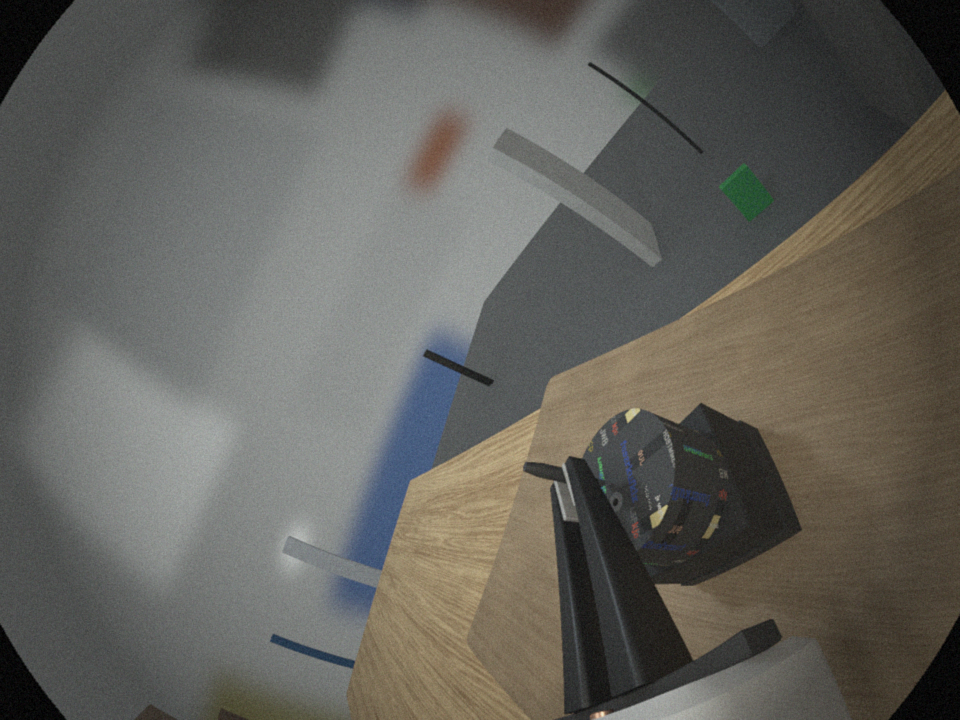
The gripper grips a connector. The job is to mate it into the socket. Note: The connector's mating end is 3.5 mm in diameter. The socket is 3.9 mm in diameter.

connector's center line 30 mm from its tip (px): (545, 471)
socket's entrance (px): (615, 502)
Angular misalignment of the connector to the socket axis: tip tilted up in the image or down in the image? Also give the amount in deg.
up, 2°
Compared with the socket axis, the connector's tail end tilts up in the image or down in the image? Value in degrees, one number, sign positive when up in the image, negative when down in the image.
-2
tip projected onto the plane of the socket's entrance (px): (609, 484)
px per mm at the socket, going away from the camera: 1.4
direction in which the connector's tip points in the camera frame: [0.95, 0.29, 0.10]
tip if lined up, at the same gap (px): (610, 501)
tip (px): (603, 483)
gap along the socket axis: 3 mm
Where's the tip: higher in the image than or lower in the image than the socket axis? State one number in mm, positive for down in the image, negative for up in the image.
-7
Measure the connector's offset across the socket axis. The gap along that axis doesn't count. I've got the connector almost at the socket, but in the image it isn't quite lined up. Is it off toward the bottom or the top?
top
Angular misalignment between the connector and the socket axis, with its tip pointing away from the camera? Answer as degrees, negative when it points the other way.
-5
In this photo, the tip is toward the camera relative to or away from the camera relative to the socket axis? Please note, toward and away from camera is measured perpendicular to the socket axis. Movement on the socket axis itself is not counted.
away
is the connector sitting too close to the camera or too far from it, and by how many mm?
too far from the camera, 8 mm
